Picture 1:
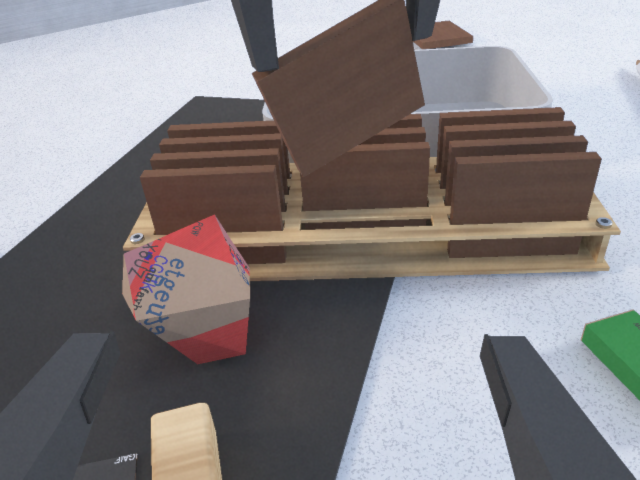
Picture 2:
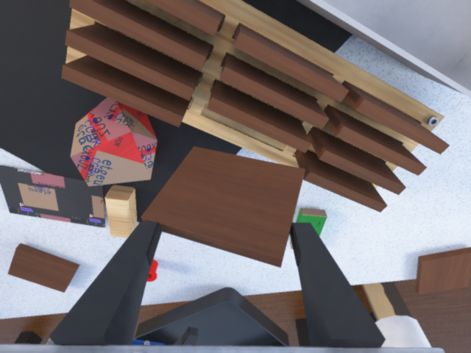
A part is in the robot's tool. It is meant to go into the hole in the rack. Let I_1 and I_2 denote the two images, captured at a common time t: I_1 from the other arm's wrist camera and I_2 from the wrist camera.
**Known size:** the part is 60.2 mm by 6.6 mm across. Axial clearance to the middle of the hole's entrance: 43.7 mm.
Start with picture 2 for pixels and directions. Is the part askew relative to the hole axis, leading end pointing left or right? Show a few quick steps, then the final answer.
Leading end at (246, 161)
50 mm back along its center line: (208, 239)
If it were straight, that would be at (249, 230)
The difference has a component of 43.8 px left
At about 2.58 px/mm, that's 43.8 / 2.58 = 17.0 mm
Its back end leans asin(17.0 / 50) = 20° that way, so its leading end points right
So: Right

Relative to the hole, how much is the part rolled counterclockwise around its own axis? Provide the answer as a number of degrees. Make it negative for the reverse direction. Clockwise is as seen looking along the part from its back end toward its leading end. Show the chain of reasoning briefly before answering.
Across its leading end, its midline runs from (194, 150) to (304, 173)
Matched to the hole, that would run from (196, 132) to (295, 190)
So it's rolled about 25° counterclockwise
So: 25

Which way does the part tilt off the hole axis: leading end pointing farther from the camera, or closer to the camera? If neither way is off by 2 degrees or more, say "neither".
Closer
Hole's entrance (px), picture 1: (365, 222)
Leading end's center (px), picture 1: (361, 137)
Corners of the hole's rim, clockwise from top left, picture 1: (300, 219), (431, 215), (433, 225), (299, 229)
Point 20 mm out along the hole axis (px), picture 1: (364, 185)
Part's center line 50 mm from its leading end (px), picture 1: (328, 37)
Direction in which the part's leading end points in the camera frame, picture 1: [0.29, 0.57, 0.77]
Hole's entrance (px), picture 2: (246, 128)
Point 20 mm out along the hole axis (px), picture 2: (247, 142)
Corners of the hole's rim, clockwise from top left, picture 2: (205, 103), (289, 141), (283, 151), (200, 114)
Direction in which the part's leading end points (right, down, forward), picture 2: [0.34, -0.66, 0.67]
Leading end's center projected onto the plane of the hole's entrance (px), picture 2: (244, 127)
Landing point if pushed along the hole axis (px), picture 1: (363, 222)
